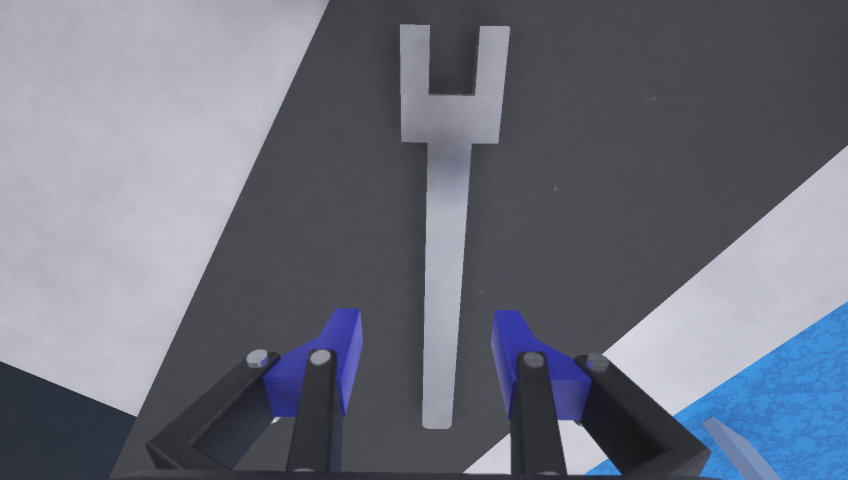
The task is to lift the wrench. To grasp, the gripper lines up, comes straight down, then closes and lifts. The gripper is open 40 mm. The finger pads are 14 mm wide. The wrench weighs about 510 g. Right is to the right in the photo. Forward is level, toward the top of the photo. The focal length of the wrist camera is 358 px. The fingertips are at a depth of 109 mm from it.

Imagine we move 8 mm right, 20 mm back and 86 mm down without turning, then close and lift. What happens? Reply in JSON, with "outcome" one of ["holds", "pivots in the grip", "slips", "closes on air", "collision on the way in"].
{"outcome": "holds"}

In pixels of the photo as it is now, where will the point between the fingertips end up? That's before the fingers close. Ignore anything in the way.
(441, 253)

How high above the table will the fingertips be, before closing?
5 mm

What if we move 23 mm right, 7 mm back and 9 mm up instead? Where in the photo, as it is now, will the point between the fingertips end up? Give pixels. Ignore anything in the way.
(506, 367)

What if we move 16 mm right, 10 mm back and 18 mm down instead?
(472, 316)

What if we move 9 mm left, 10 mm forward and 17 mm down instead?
(401, 271)

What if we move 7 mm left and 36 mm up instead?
(392, 434)

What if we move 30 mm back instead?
(426, 396)

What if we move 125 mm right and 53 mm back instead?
(766, 444)

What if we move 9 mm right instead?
(455, 327)

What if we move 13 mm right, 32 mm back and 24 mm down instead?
(460, 351)
